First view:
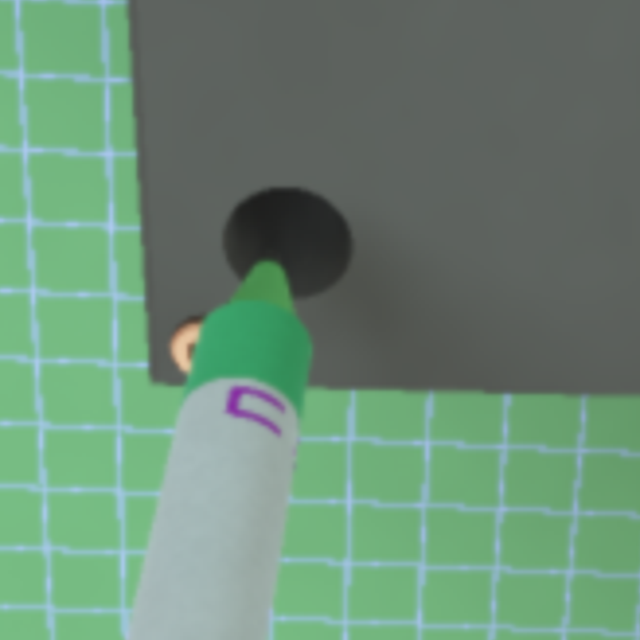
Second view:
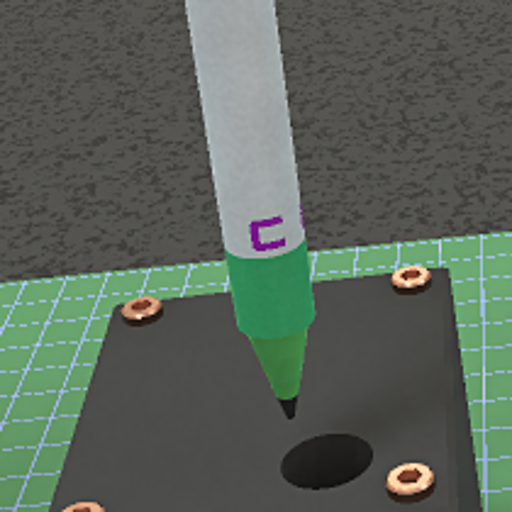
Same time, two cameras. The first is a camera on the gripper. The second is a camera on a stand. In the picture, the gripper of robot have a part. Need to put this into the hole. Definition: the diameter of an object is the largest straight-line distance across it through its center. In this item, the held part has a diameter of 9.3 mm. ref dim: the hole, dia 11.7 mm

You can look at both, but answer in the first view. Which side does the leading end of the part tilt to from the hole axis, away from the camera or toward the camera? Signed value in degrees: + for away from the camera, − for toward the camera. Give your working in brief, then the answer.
Leading end at [272, 253]
30 mm back along its center line: [230, 468]
If it were straight, that would be at [230, 453]
The difference has a component of 15.0 px away from the camera
At about 11.02 px/mm, that's 15.0 / 11.02 = 1.4 mm
Its rear end leans asin(1.4 / 30) = 3° that way, so its leading end points toward the camera
Answer: -3
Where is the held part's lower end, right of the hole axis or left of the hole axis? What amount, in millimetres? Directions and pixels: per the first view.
1.1 mm left
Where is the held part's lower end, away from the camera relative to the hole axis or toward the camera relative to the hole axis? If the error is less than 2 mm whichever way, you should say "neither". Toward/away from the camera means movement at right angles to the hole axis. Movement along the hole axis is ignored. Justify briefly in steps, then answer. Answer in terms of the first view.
The first view: leading end at [272, 253], hole at [287, 243]
The second view: leading end at [290, 417], hole at [326, 460]
Let g be the gap along the axis, d the offset away from the first view's camera, and s the offset to the right in the first view
s ≈ -1.1 mm
In the first view it looks 1.0 mm out along the axis: 0.5 g + 0.87 d = 1.0
In the second view it looks 6.1 mm out along the axis: 0.82 g - 0.2 d + 0.54 s = 6.1
Solving: g = 7.4 mm, d = -3.1 mm
Answer: Toward
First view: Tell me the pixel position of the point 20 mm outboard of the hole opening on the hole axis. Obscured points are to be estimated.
[264, 364]
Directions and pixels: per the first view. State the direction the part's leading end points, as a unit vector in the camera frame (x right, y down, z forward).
[-0.02, -0.52, 0.86]
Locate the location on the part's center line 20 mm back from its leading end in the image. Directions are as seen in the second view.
[269, 275]
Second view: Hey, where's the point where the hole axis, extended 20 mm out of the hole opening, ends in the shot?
[300, 325]
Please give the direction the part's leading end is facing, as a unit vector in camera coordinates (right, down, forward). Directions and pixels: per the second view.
[0.04, 0.88, 0.48]
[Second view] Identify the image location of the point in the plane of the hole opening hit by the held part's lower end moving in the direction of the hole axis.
[300, 466]
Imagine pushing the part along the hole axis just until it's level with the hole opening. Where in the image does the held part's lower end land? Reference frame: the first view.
[281, 211]
